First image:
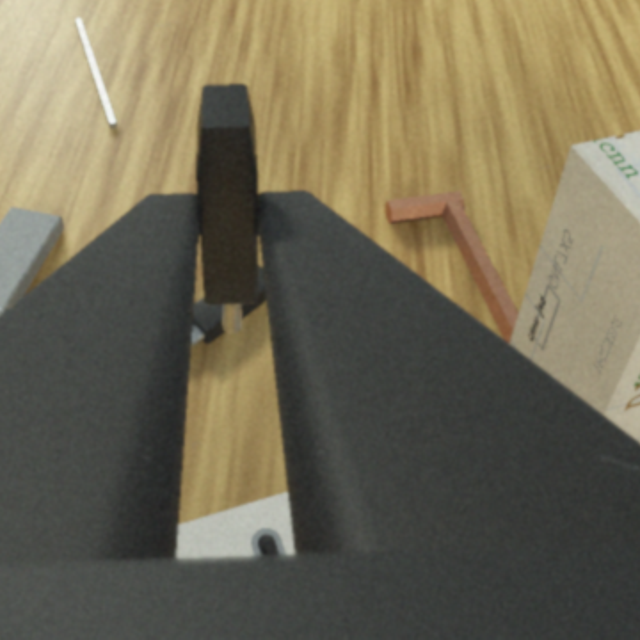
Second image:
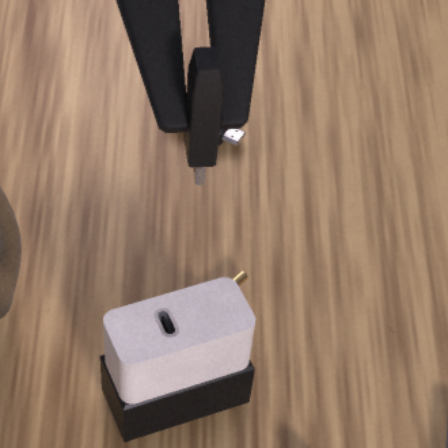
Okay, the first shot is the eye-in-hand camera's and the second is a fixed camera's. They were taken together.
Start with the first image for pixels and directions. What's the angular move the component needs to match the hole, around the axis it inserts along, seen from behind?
15.5 degrees counterclockwise
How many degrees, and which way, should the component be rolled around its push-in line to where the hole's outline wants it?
15.5° counterclockwise.
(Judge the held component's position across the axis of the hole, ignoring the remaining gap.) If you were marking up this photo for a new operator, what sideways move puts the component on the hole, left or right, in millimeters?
Right, 6.2 mm
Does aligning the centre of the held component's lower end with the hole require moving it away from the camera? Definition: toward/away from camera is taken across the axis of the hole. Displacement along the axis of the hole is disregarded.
No
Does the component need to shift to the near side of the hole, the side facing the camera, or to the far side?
near
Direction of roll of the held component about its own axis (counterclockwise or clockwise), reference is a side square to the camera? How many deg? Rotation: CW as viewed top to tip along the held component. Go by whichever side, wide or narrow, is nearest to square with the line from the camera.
0.5° clockwise
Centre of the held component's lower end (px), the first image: [231, 309]
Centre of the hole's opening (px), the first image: [271, 558]
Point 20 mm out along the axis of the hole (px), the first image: [273, 502]
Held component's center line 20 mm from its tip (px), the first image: [228, 203]
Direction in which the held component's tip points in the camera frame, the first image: [0.00, 0.76, 0.65]
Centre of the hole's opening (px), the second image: [166, 322]
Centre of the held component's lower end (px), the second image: [198, 174]
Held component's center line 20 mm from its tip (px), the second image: [203, 111]
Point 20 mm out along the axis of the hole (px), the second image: [168, 280]
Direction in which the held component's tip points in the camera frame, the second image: [0.00, 0.54, 0.84]
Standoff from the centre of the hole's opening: 65.3 mm
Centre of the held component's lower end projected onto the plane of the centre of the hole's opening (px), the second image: [187, 331]
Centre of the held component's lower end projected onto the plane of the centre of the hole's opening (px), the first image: [237, 538]
